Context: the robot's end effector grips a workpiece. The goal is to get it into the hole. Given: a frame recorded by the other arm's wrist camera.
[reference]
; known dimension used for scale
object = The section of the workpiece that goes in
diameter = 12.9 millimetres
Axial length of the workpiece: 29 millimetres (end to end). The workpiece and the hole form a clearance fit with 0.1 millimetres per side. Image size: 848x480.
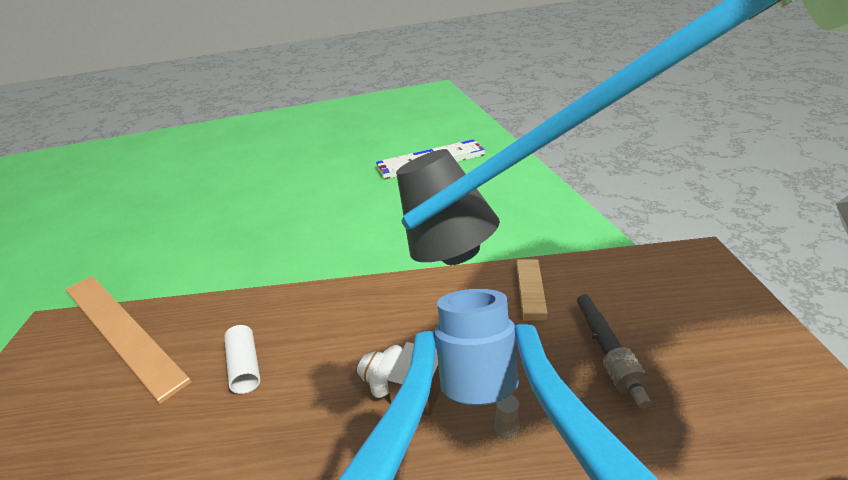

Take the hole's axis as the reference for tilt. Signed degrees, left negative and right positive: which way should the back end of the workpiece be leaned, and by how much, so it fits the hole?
+16.2°
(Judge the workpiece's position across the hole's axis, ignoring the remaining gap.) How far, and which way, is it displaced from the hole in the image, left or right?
2 mm left
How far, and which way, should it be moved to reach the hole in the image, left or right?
2 mm right
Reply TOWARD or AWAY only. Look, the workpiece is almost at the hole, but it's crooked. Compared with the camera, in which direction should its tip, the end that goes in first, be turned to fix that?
TOWARD
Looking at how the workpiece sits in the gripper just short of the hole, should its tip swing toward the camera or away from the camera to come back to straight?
Its tip should swing 10.4° toward the camera.
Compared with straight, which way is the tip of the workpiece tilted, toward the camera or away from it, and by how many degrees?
Away from the camera, 10.4°
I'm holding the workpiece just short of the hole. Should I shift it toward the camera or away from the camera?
I should shift it toward the camera.
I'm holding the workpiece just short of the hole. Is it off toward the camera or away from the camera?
It's off away from the camera.
